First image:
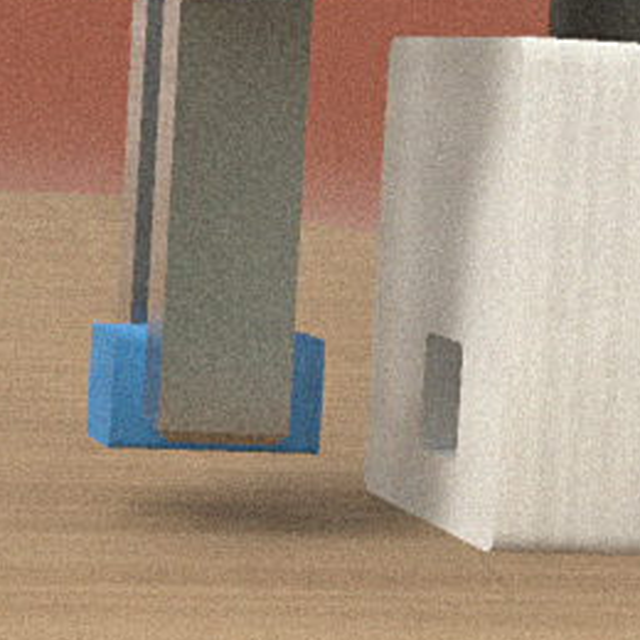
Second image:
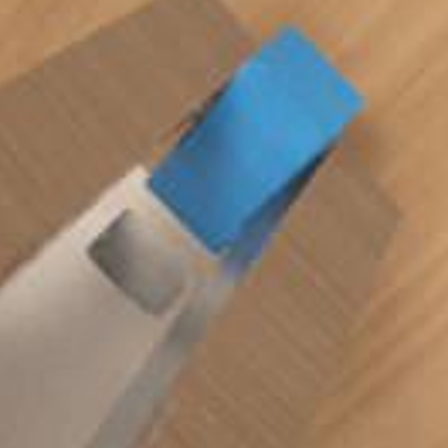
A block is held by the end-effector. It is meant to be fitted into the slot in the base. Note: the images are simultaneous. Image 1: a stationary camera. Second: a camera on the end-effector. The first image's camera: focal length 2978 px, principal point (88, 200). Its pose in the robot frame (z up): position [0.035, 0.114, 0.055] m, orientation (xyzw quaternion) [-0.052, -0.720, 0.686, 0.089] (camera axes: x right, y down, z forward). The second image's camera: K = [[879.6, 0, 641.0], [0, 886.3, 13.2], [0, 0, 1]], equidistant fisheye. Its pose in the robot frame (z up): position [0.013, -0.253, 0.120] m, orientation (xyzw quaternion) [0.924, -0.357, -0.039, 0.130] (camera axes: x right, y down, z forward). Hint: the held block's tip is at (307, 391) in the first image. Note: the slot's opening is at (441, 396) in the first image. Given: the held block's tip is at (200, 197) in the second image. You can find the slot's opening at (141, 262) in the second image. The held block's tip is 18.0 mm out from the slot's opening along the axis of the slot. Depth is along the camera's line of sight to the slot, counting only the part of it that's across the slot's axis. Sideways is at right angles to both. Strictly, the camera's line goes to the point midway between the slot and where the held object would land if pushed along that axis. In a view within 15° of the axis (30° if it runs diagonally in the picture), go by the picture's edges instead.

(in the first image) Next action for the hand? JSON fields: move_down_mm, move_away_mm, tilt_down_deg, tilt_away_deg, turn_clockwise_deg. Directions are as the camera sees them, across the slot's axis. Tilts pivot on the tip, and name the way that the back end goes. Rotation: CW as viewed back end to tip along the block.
{"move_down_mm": 0.0, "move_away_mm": 0.0, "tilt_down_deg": 0, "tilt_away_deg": 0, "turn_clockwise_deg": 0}
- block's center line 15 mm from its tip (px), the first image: (193, 387)
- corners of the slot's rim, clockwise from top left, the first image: (426, 331), (463, 343), (456, 463), (419, 447)
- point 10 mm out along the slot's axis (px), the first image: (366, 393)
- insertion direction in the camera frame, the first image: [0.98, 0.05, 0.20]
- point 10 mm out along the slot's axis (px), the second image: (173, 227)
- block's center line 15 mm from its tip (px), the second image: (257, 134)
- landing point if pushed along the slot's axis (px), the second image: (141, 262)
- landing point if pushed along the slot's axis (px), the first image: (441, 396)
